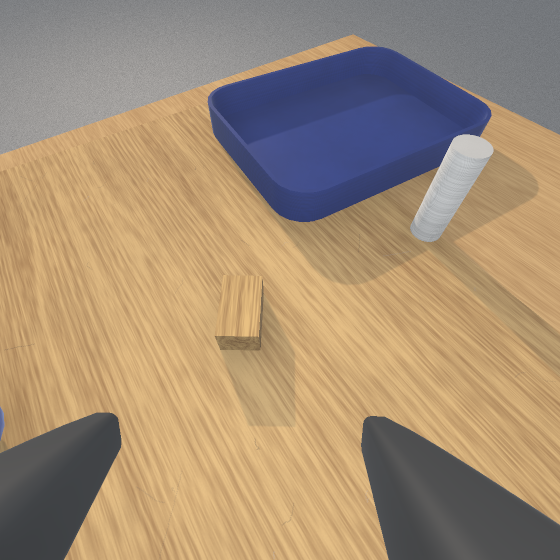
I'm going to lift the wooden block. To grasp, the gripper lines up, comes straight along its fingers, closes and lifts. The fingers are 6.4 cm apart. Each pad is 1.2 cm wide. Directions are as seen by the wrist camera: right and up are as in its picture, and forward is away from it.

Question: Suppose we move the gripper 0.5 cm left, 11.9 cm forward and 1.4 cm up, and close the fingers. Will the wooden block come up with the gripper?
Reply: Yes.
